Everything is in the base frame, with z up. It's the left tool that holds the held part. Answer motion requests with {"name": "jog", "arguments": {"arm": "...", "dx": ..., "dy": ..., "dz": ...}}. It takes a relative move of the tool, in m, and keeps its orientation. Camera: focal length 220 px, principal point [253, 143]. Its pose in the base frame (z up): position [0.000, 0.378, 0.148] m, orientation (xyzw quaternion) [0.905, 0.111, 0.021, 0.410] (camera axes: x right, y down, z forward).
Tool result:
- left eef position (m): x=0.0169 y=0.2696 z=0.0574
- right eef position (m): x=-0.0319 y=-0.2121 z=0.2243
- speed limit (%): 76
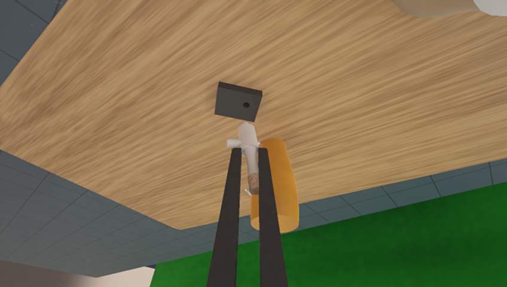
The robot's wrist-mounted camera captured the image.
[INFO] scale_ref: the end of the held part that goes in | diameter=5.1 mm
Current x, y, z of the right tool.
x=-0.0319 y=-0.2121 z=0.2243

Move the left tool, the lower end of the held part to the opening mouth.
{"name": "jog", "arguments": {"arm": "left", "dx": -0.0003, "dy": -0.0035, "dz": -0.0248}}
